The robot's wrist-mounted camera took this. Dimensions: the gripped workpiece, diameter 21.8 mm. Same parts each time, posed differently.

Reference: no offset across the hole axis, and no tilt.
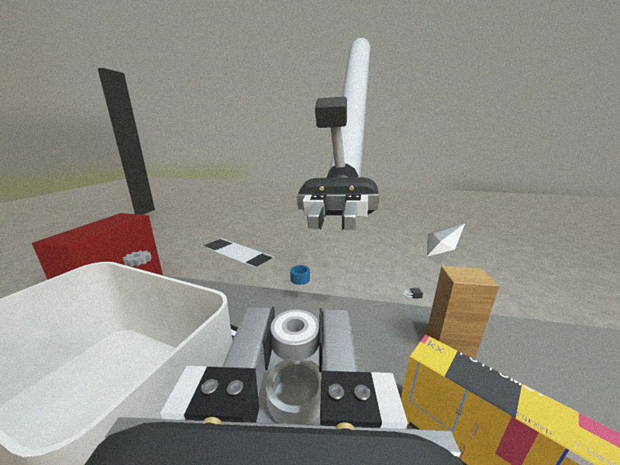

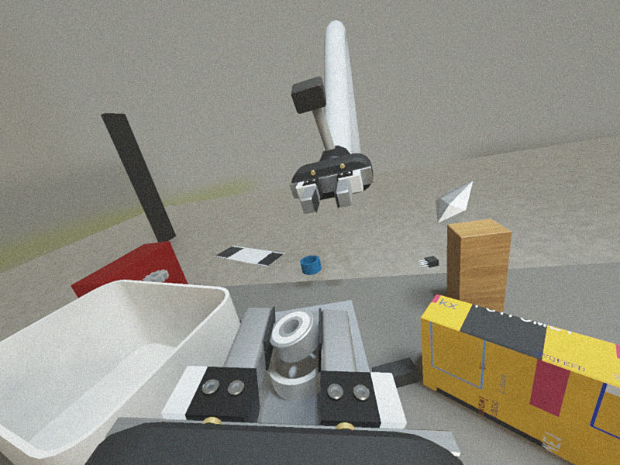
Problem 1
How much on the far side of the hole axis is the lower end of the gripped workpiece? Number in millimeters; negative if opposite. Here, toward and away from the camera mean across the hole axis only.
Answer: -3
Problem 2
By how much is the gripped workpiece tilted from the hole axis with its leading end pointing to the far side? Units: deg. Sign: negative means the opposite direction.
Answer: -3.3
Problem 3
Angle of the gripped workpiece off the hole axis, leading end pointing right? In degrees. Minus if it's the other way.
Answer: 12.1
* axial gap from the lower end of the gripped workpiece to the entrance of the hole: 11 mm

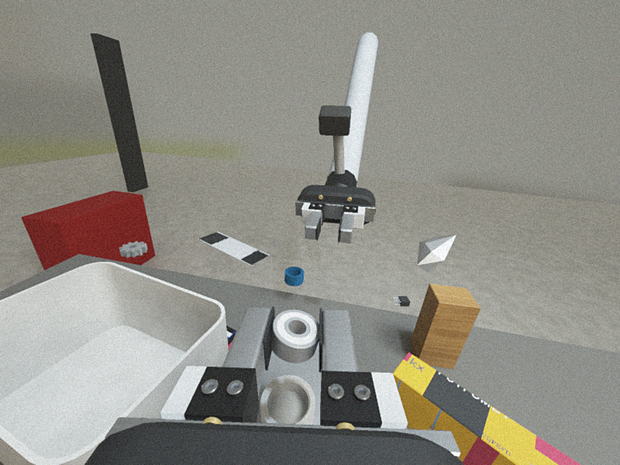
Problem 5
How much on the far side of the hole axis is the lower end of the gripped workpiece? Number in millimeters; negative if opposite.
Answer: -2
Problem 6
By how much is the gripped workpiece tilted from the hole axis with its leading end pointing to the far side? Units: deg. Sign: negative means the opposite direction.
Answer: 0.3
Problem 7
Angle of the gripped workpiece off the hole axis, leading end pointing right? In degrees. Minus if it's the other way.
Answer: -8.7
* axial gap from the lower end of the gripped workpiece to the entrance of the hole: 47 mm

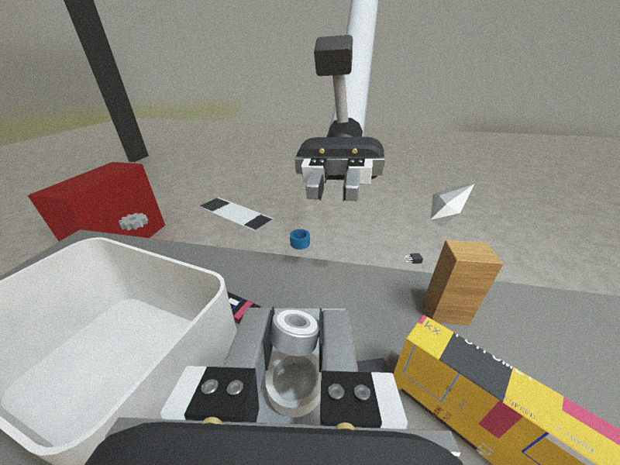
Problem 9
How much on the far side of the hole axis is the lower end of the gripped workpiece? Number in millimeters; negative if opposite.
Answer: 2
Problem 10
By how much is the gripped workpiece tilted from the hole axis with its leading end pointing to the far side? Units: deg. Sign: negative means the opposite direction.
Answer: -20.2
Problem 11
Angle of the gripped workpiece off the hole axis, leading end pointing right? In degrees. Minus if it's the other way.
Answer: -14.7
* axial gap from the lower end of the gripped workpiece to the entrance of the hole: 28 mm

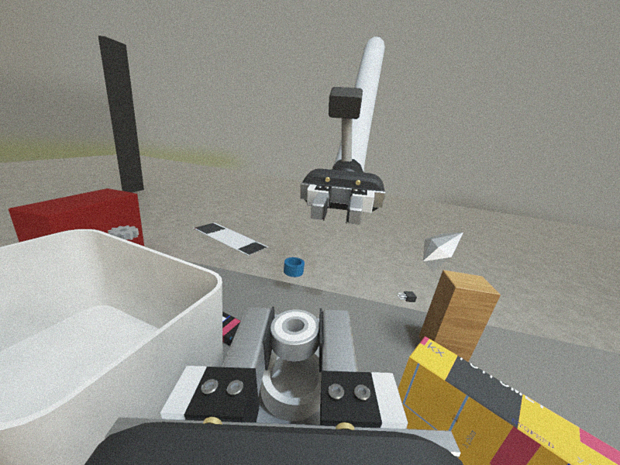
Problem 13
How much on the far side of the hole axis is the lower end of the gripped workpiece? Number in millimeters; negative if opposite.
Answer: 5
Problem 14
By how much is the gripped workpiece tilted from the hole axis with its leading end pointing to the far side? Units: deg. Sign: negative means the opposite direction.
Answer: 0.1
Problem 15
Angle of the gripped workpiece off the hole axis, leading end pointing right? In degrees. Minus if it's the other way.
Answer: 6.5
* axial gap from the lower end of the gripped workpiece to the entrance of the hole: 13 mm

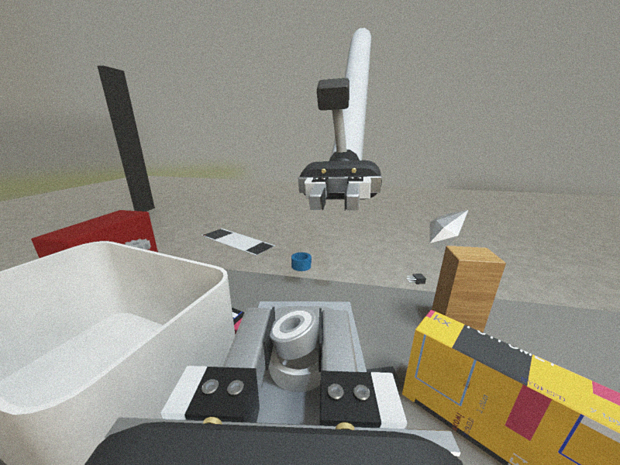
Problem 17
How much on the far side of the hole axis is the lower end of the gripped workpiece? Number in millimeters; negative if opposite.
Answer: -3
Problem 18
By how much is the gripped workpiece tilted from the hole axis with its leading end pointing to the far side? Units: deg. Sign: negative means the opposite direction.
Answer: -6.2
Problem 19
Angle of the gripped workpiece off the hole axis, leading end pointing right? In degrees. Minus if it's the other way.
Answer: 18.7
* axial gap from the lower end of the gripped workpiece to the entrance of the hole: 7 mm

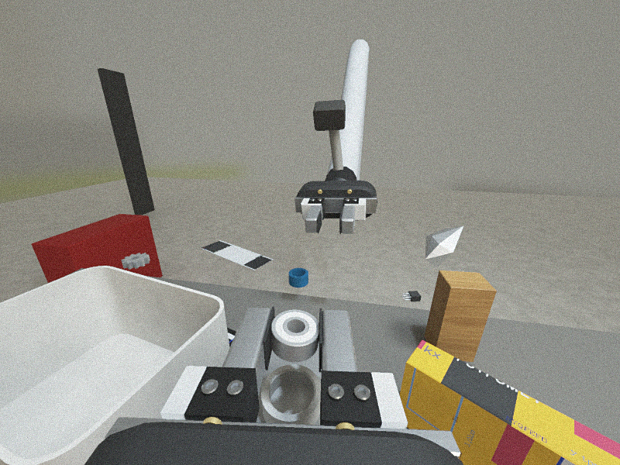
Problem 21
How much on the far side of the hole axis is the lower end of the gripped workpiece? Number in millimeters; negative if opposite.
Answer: 1
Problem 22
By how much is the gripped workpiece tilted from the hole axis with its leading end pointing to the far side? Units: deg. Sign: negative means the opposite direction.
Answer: 2.0
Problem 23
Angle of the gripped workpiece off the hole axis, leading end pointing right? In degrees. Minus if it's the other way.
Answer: -5.2
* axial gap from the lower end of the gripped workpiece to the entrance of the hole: 29 mm

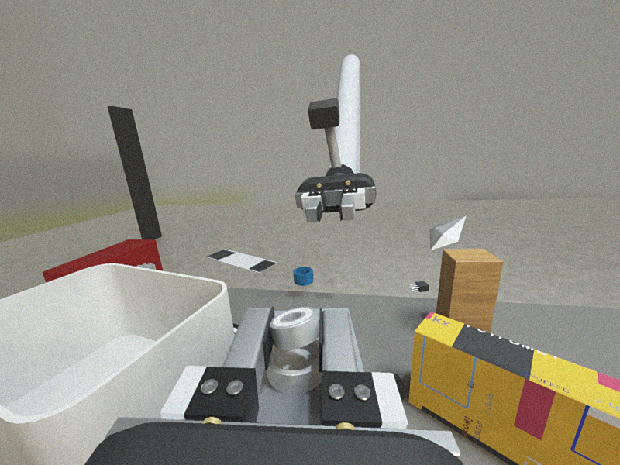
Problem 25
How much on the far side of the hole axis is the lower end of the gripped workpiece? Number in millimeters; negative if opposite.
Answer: -5
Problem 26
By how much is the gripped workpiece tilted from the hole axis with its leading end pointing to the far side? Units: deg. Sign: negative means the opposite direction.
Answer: -15.2
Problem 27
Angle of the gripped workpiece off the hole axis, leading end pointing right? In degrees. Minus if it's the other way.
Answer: 9.1
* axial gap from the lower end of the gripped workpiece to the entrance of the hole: 12 mm
